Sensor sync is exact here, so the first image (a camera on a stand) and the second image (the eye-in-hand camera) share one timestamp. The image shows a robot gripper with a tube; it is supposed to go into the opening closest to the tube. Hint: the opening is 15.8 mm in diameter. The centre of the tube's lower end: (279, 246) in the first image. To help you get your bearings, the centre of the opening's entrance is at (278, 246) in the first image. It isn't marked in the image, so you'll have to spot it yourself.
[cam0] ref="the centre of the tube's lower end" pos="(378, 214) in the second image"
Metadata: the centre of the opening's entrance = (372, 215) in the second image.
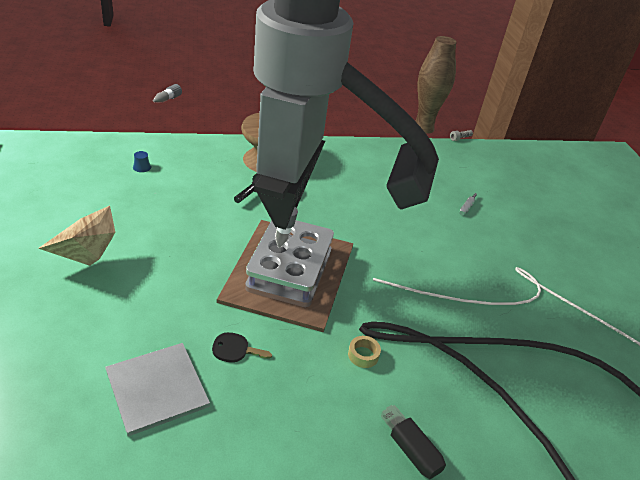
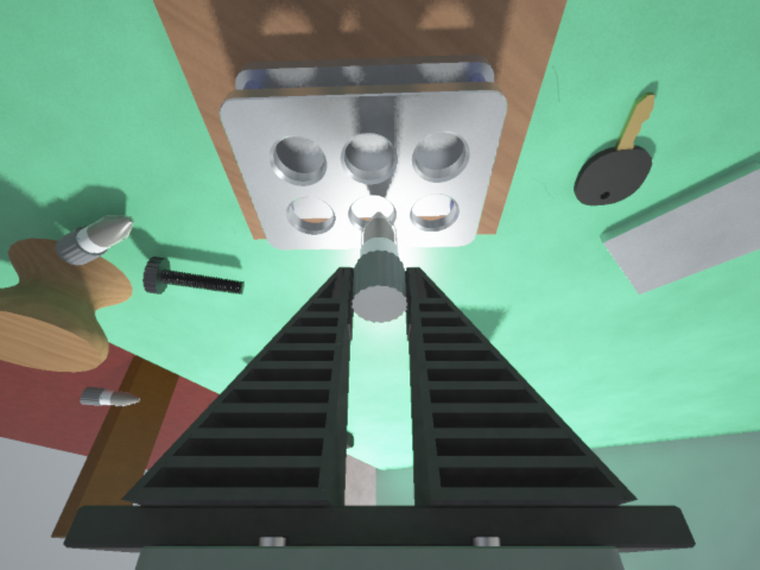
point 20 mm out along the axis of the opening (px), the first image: (279, 228)
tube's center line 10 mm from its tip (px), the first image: (281, 238)
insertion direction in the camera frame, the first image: [-0.12, 0.76, 0.64]
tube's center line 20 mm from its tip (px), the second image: (379, 250)
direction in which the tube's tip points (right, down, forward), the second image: [-0.01, -0.71, 0.71]
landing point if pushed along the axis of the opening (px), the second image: (378, 211)
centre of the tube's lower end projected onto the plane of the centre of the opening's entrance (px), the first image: (279, 248)

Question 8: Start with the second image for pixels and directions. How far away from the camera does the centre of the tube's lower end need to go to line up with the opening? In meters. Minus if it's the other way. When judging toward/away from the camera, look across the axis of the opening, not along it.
0.002

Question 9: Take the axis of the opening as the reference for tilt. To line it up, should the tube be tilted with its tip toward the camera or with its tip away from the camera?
Tilt it 7° with its tip toward the camera.

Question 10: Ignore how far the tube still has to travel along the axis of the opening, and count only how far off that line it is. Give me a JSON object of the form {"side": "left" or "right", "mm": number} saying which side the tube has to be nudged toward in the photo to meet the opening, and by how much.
{"side": "left", "mm": 2}

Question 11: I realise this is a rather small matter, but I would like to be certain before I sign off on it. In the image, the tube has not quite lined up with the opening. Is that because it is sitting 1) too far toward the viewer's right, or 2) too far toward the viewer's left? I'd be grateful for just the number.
1

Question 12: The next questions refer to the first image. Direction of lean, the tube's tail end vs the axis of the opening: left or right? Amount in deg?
7 degrees right

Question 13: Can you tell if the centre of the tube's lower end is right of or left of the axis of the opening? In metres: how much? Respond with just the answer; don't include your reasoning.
0.001 m right
